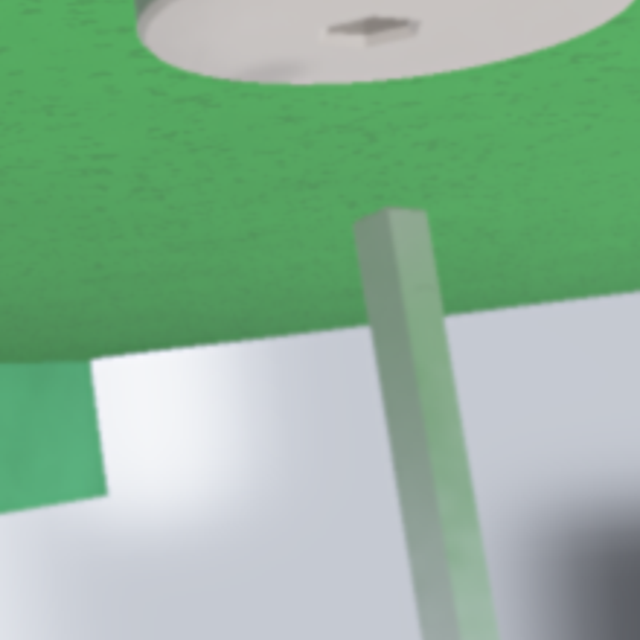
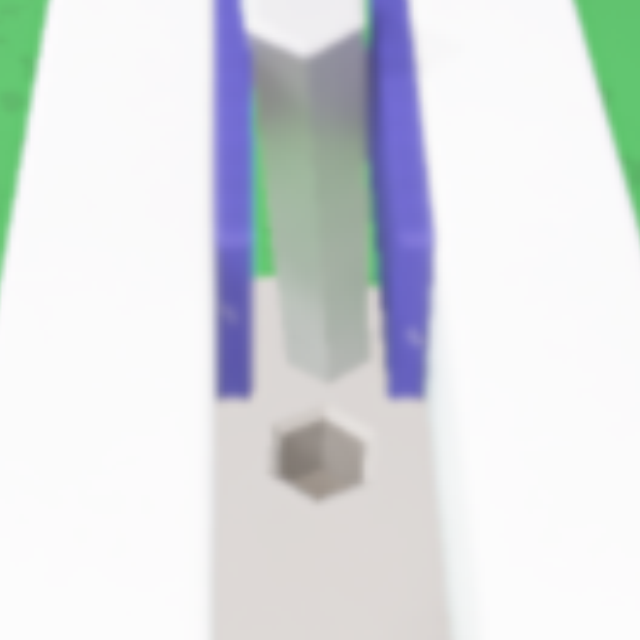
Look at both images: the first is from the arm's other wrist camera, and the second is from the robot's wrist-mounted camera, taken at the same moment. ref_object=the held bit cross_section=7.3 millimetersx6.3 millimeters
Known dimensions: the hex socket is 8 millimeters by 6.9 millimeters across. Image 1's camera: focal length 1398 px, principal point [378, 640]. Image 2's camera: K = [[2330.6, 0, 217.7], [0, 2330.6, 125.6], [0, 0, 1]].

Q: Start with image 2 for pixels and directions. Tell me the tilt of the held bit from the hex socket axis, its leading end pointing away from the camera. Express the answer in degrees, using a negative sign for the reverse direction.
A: 17

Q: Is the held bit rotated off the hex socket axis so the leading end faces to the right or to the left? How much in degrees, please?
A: 3 deg right

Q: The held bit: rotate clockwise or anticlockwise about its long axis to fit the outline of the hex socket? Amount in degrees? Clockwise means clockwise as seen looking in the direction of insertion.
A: 5 deg clockwise
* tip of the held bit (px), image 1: [389, 221]
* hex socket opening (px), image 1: [368, 32]
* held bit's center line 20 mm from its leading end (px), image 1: [427, 444]
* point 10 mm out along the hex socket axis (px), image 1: [380, 155]
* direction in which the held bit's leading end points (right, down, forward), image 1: [-0.16, -0.98, 0.12]
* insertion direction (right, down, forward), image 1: [-0.10, -0.98, -0.16]
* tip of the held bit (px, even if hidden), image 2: [327, 341]
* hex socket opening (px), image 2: [322, 453]
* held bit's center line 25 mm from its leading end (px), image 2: [319, 216]
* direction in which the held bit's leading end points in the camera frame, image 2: [0.06, 0.41, 0.91]
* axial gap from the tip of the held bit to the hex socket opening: 15.5 mm
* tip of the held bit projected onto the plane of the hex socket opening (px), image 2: [319, 452]
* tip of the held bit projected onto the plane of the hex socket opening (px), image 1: [371, 32]

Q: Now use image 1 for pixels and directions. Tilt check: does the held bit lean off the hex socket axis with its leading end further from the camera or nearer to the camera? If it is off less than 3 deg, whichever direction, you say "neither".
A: further
